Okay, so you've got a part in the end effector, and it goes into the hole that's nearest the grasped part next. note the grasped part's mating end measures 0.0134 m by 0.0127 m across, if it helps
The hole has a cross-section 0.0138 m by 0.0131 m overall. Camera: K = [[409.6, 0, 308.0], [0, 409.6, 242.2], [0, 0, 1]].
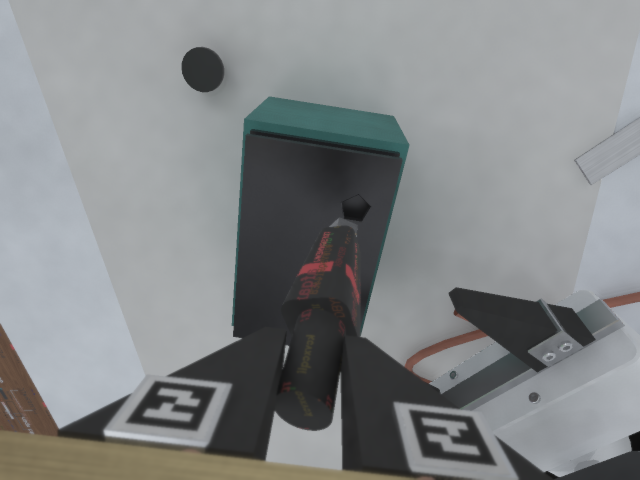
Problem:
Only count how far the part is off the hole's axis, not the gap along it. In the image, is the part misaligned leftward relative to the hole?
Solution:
Yes
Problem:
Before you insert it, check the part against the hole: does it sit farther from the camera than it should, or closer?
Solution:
Closer
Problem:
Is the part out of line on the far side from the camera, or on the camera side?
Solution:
On the camera side, 1.4 mm.
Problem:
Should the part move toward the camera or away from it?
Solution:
away
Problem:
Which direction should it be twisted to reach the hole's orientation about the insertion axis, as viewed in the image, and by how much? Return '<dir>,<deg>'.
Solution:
clockwise,23
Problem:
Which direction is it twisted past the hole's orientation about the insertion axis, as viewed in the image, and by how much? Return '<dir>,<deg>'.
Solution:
counterclockwise,23
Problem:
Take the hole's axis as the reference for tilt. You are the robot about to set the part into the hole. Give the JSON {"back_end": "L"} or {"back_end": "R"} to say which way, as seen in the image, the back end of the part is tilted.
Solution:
{"back_end": "L"}
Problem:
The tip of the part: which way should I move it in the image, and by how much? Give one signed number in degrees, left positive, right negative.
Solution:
7°
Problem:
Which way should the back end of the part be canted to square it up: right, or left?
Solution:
It should be canted right.
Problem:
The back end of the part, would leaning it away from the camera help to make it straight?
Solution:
No
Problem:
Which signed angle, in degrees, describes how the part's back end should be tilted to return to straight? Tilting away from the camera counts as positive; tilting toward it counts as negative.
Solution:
-10°
